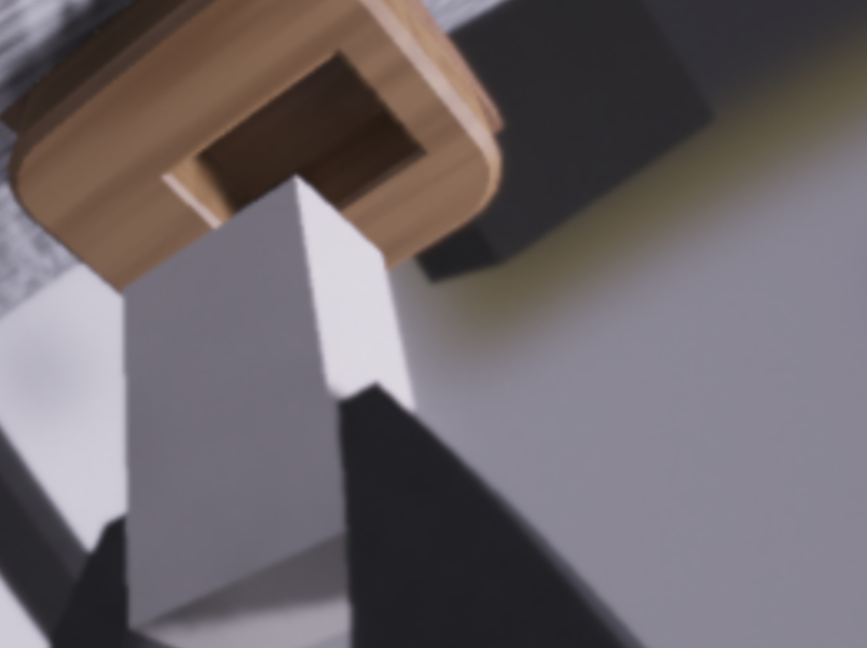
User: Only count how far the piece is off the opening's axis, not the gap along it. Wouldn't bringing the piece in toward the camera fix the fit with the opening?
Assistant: Yes
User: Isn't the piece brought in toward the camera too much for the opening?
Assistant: No
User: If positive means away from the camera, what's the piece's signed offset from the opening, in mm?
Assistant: +2.2 mm
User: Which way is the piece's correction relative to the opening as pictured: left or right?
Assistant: Right
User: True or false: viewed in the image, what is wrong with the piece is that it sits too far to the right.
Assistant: False
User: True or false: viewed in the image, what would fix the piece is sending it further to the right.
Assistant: True
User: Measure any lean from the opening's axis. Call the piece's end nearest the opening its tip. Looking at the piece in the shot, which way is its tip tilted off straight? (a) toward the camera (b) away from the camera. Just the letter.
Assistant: a
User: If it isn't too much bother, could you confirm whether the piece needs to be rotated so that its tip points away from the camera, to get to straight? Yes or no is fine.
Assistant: Yes
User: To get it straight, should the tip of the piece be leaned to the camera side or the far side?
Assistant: Lean it 10° to the far side.
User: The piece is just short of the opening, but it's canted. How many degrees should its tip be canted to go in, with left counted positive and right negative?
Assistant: -2°
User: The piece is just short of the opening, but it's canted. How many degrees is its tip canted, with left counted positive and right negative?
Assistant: +2°
